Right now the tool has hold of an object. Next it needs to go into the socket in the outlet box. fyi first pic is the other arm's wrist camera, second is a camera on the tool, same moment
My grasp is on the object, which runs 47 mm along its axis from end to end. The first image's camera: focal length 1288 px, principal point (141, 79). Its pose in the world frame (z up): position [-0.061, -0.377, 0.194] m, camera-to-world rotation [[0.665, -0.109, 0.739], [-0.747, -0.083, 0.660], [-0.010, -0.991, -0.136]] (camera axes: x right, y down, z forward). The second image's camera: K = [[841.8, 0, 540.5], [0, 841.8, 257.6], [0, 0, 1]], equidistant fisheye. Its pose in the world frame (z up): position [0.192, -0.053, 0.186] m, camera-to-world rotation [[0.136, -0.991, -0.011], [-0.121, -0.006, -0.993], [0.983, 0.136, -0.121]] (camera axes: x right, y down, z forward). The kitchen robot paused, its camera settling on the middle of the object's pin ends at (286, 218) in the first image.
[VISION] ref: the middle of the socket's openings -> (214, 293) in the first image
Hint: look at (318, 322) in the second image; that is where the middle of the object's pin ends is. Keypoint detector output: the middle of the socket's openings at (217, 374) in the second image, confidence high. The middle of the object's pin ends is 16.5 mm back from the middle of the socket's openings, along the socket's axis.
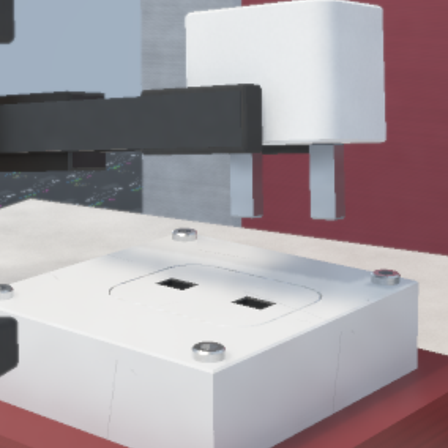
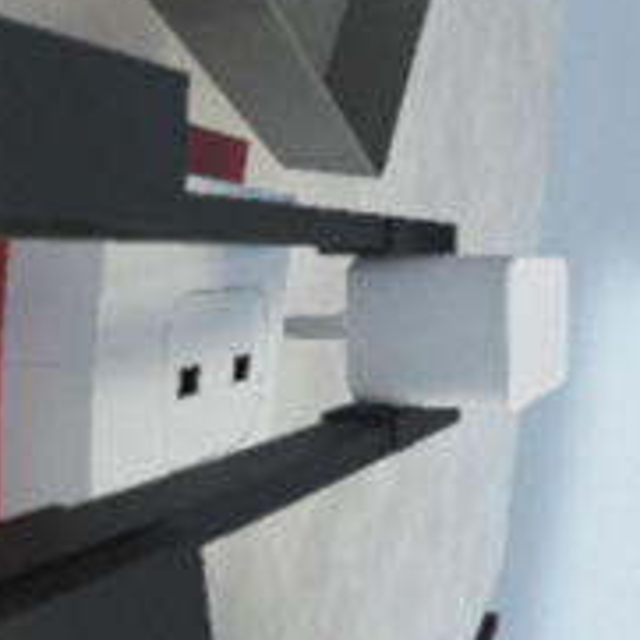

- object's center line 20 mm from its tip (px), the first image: (284, 129)
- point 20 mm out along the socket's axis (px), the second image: (307, 393)
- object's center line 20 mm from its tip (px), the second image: (408, 324)
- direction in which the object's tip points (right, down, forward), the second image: [-0.97, 0.01, 0.25]
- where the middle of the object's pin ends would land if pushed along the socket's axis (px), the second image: (247, 309)
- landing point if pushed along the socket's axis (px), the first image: (286, 289)

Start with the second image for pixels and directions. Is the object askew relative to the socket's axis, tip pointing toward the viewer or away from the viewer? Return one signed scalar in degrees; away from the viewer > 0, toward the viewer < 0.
9.3

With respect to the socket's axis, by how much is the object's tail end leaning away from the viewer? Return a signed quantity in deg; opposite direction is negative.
-9.3

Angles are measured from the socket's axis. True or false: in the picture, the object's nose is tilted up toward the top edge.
False

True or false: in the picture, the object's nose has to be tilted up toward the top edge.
True

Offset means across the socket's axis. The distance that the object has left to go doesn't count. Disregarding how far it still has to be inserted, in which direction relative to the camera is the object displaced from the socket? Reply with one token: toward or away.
away

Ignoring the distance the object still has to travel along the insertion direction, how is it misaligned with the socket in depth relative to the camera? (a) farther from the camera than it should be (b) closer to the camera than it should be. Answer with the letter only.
a

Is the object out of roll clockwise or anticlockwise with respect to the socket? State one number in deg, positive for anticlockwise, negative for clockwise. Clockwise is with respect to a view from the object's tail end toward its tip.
0.6

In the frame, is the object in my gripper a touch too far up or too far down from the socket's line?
up

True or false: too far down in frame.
False

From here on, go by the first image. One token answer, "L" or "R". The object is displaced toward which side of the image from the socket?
R
